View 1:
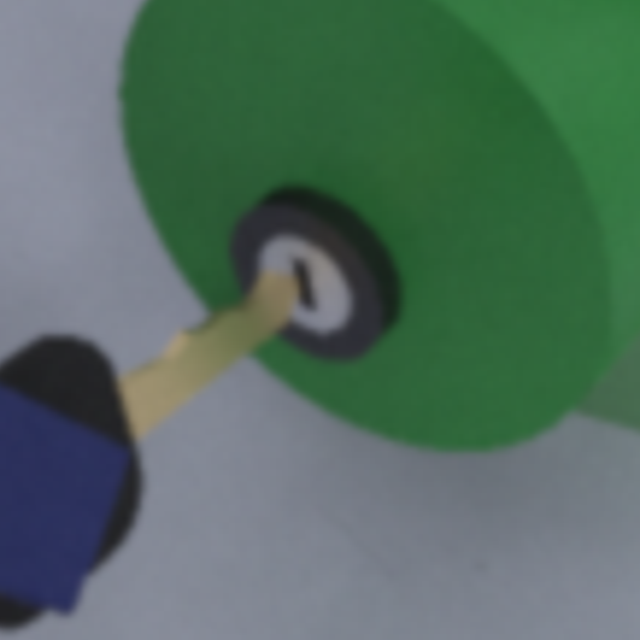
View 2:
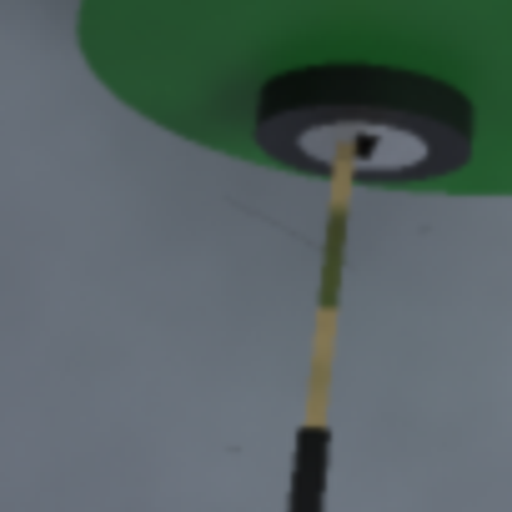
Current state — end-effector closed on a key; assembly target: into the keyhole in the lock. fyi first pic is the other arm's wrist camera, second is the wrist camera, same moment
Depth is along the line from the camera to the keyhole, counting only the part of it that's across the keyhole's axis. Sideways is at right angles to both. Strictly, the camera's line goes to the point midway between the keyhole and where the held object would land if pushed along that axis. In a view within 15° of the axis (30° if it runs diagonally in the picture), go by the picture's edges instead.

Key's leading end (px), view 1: (291, 282)
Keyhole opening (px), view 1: (304, 284)
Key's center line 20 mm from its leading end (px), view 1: (181, 366)
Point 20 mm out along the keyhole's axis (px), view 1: (201, 380)
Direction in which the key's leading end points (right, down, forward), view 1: [0.59, -0.41, 0.70]
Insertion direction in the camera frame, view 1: [0.55, -0.47, 0.69]
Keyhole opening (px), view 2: (363, 146)
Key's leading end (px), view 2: (345, 146)
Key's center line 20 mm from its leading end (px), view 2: (324, 336)
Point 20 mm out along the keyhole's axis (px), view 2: (347, 339)
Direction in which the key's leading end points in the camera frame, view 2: [0.08, -0.92, 0.40]
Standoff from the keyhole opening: 0.2 mm
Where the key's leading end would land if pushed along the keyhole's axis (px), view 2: (345, 144)
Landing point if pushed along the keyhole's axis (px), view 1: (292, 281)

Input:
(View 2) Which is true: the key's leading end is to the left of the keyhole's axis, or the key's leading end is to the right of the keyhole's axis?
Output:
Left

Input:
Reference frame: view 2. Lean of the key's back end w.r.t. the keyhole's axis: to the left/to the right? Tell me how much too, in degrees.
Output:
1° left

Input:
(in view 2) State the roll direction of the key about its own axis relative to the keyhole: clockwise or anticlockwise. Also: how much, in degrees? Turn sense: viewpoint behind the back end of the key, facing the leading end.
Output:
7° anticlockwise

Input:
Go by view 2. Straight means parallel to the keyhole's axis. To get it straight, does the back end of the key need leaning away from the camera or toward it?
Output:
Away from the camera

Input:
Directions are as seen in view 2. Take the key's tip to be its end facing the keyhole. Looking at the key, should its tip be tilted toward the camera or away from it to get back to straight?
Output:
toward

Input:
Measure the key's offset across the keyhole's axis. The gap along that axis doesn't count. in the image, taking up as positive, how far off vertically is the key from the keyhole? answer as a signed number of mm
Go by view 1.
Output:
+1.2 mm
